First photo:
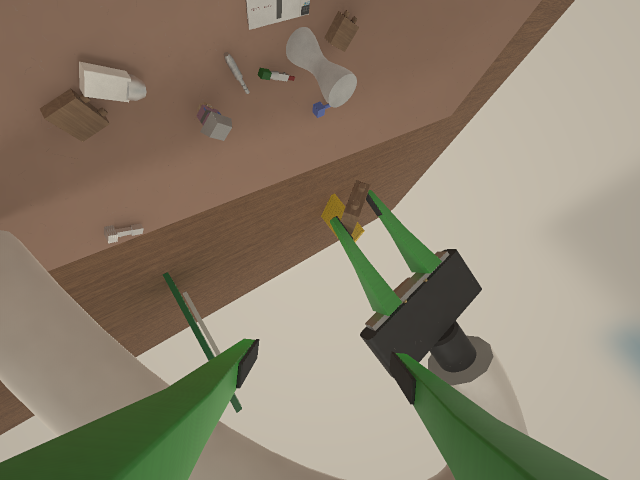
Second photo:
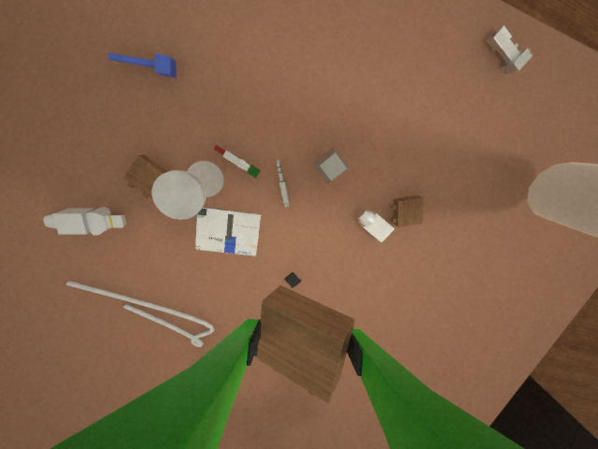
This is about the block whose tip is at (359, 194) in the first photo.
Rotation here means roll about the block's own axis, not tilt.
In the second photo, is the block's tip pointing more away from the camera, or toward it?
away
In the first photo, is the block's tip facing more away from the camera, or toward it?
toward
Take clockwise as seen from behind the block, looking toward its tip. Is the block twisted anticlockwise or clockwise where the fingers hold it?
clockwise
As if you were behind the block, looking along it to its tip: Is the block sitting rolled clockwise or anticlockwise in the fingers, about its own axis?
clockwise
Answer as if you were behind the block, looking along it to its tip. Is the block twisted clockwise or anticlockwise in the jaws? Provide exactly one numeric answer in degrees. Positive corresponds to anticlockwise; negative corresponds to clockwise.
-28
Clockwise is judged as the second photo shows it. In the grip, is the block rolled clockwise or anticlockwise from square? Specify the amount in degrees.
clockwise, 28°
